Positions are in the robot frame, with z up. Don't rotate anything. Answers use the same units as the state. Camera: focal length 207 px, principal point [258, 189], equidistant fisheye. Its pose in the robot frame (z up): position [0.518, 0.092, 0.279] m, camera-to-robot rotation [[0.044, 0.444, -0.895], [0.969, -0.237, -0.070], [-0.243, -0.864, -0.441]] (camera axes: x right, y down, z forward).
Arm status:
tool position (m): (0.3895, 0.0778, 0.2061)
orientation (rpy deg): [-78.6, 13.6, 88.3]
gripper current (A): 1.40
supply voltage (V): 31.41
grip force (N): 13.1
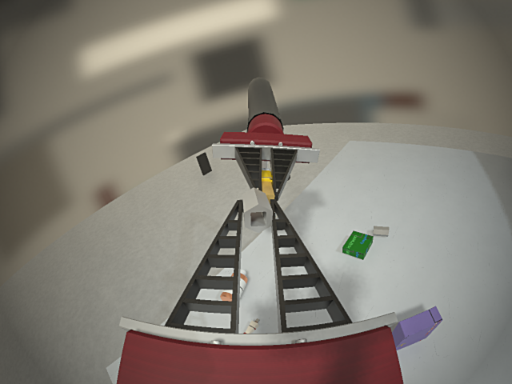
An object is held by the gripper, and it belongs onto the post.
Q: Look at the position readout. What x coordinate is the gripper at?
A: 0.3895
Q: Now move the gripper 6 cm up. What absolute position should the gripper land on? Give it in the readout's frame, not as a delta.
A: (0.3895, 0.0778, 0.2661)
